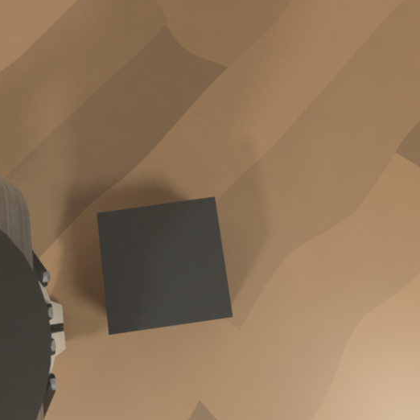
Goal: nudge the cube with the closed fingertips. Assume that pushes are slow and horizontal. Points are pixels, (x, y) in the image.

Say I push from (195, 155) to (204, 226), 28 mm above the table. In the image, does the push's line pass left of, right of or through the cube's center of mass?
Right of it

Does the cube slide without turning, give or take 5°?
No.
